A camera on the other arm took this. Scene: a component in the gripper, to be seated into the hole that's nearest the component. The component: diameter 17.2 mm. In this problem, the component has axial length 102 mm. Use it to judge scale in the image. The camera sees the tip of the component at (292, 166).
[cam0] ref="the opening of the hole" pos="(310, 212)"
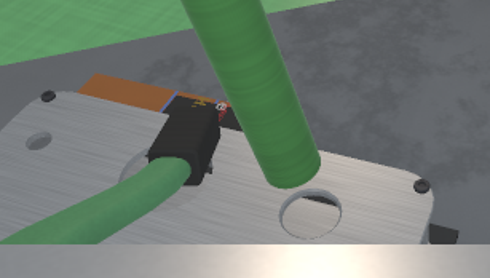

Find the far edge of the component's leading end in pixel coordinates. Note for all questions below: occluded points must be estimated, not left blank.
(289, 147)

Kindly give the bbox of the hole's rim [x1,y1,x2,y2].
[281, 190, 339, 237]

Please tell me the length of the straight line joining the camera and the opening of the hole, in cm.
19.7 cm

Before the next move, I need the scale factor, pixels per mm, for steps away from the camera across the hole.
2.6

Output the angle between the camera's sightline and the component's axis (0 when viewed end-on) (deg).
47°

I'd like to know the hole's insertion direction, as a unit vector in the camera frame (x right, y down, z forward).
[0.05, 0.70, 0.71]

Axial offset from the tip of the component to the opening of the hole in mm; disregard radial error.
12 mm

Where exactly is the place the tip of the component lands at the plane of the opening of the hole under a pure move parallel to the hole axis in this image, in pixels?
(297, 191)

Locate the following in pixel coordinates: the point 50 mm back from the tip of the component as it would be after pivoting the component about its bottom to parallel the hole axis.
(265, 27)

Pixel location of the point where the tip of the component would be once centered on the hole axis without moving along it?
(305, 187)

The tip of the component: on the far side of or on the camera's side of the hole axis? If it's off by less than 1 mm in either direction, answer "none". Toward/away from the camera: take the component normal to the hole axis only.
far side

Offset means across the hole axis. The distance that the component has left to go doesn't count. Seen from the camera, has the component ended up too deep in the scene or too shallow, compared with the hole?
Too deep

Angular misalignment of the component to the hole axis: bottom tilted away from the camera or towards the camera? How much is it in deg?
towards, 4°

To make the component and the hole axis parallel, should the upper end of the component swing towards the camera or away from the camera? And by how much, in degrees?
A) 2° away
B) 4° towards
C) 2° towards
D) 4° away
B

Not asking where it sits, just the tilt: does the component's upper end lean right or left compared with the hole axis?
left
